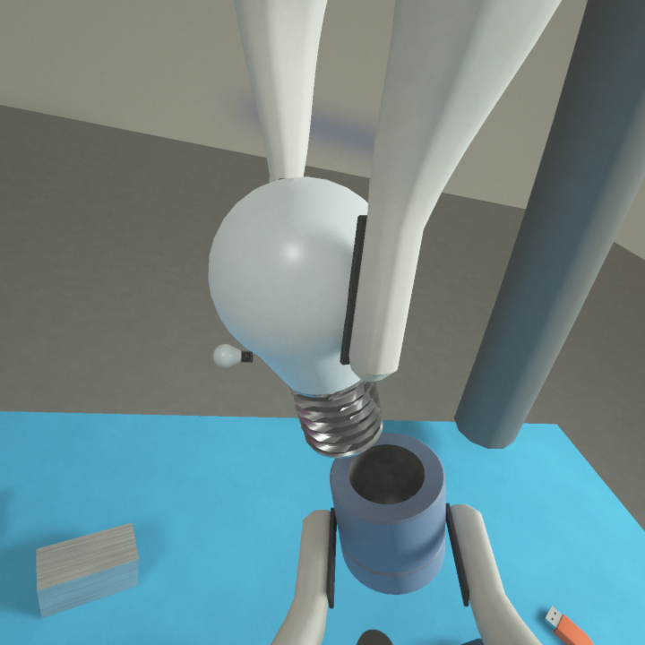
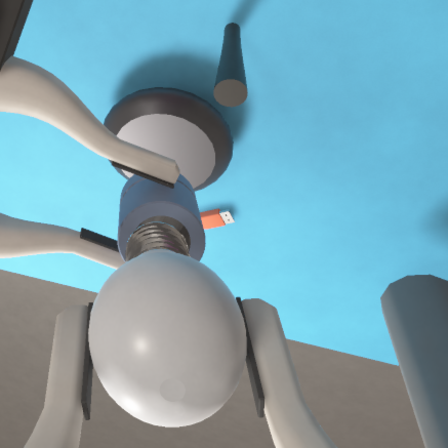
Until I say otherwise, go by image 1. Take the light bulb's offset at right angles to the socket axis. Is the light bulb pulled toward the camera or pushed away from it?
pulled
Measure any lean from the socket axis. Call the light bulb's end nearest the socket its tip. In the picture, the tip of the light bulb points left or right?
right
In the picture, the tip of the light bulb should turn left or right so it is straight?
left
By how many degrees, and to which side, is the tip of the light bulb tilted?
4.9° to the right
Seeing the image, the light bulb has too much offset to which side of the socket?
The left
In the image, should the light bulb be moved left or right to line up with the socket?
Right
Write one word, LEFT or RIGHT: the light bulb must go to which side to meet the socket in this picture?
RIGHT
